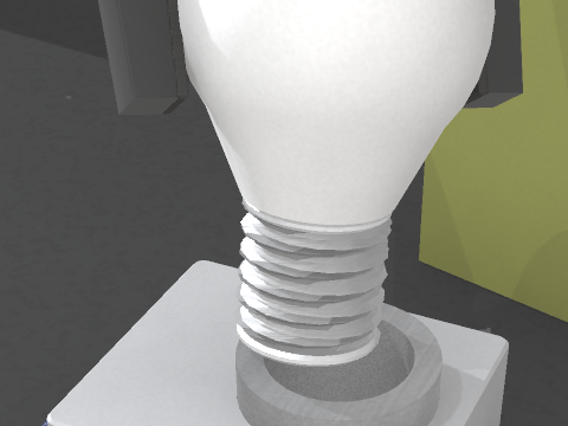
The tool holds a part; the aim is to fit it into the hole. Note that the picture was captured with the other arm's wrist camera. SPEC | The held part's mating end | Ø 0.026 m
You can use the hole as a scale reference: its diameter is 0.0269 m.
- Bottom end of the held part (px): (307, 336)
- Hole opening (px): (339, 354)
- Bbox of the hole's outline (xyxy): [263, 311, 414, 401]
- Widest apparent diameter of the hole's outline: 152 px
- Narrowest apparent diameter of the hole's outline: 90 px
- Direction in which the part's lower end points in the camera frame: [-0.10, 0.87, 0.49]
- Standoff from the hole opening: 2.4 mm
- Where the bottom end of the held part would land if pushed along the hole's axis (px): (307, 347)
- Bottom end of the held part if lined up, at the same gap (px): (339, 343)
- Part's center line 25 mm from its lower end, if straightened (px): (306, 213)
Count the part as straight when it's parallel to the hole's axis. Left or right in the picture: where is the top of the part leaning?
Right
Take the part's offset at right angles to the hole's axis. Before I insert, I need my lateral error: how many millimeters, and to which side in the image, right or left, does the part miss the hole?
5.7 mm, left
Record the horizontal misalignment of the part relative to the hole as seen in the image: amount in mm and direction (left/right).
5.7 mm left
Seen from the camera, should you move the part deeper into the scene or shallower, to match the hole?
Shallower
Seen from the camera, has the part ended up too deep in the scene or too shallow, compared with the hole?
Too deep
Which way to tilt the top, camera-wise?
Toward the camera.
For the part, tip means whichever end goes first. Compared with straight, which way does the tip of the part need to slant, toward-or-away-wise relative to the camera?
Away from the camera
